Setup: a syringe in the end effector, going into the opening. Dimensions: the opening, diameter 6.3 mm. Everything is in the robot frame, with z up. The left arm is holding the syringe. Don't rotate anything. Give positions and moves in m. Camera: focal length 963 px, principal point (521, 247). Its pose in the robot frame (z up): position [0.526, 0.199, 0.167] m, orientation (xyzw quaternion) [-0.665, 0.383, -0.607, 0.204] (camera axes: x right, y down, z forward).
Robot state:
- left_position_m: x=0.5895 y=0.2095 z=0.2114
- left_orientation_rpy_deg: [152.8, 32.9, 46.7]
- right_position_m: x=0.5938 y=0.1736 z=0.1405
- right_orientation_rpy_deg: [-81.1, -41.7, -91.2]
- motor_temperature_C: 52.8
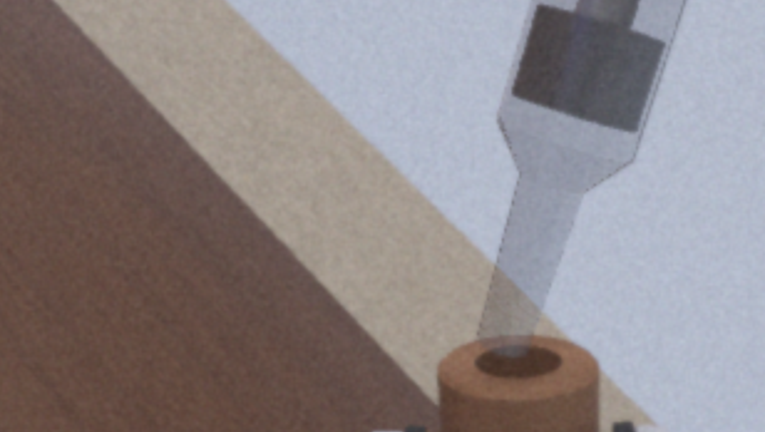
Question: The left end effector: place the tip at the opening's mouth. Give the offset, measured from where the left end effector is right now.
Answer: x=0.0015 y=-0.0021 z=-0.0005
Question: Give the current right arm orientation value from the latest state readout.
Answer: [-81.1, -41.7, -91.2]
